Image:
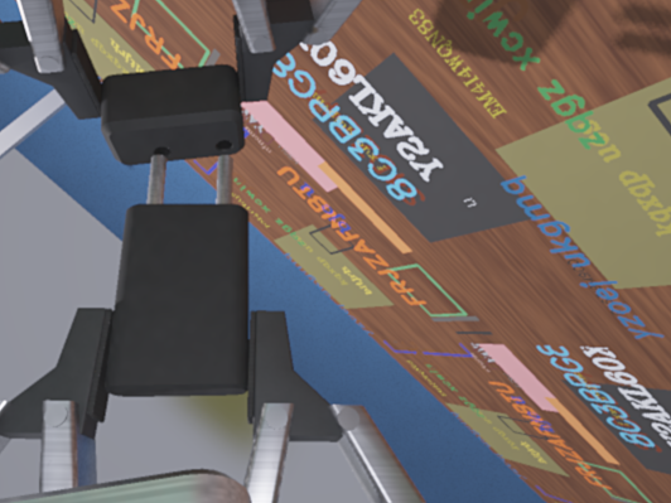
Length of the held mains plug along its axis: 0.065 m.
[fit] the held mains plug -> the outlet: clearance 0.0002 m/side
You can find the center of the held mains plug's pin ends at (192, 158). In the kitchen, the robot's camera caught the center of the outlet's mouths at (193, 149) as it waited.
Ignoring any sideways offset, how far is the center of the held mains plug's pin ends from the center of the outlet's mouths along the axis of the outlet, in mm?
7.6 mm

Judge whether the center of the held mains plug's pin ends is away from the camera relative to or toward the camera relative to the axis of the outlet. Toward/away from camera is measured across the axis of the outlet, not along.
Toward

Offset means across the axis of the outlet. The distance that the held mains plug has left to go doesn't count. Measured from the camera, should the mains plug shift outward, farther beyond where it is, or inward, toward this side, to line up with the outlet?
Outward

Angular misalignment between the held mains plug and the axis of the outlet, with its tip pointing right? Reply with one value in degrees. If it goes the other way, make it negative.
+6.5

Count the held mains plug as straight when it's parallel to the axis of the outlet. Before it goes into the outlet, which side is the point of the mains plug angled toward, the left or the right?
It's angled toward the right.

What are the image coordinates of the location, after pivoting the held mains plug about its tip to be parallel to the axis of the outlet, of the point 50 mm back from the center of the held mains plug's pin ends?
(205, 325)

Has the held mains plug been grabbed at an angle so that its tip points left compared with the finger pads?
Yes

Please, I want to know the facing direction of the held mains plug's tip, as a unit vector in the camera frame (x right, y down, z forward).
[-0.02, -0.91, 0.42]

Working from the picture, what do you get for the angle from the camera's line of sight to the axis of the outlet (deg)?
53.4°

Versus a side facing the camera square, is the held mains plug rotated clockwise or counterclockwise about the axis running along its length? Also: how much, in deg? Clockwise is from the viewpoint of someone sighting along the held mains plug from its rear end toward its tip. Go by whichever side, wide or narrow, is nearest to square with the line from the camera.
Counterclockwise, 8.9°
